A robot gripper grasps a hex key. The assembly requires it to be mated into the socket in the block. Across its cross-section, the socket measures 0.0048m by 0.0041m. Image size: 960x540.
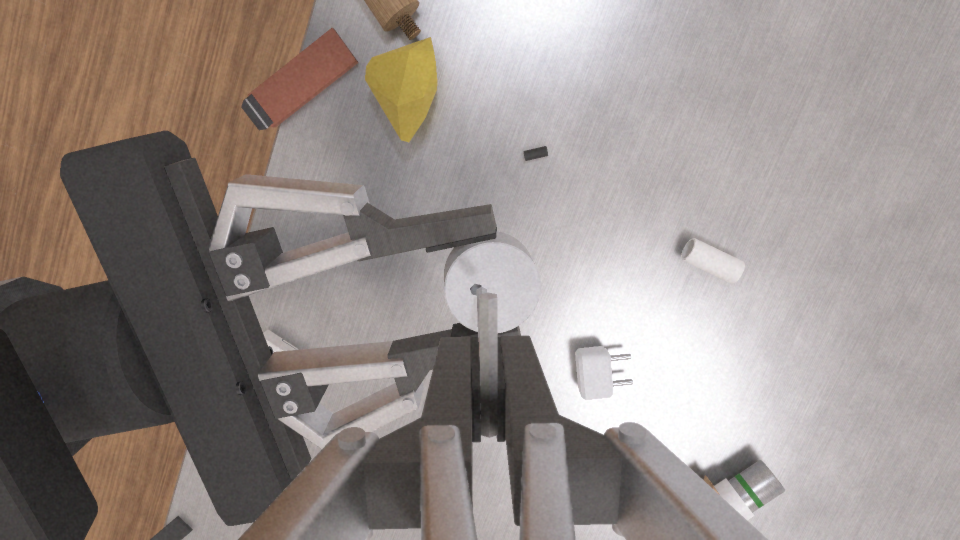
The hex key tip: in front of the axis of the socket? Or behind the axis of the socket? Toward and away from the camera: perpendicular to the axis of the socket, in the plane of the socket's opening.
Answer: In front

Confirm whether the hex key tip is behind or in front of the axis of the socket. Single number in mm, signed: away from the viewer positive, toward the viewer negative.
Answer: -3

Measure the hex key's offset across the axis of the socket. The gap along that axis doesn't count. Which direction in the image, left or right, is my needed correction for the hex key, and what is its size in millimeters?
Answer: Left, 2 mm

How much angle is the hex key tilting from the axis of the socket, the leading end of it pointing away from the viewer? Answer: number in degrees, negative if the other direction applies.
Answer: +1

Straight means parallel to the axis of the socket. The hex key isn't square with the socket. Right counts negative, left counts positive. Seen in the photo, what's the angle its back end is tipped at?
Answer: 3°

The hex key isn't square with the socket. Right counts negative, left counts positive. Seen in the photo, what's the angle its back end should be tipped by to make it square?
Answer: -3°

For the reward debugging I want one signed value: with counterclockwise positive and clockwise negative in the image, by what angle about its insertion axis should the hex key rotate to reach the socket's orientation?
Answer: 15°

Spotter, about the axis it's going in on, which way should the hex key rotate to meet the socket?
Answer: Counterclockwise
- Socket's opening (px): [476, 289]
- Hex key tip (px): [481, 291]
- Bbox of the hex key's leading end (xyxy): [476, 286, 486, 297]
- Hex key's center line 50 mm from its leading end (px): [485, 359]
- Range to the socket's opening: 20.6 cm
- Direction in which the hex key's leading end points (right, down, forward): [-0.02, -0.30, 0.95]
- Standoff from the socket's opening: 11 mm
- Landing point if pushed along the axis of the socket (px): [479, 281]
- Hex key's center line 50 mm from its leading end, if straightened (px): [495, 361]
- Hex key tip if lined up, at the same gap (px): [478, 300]
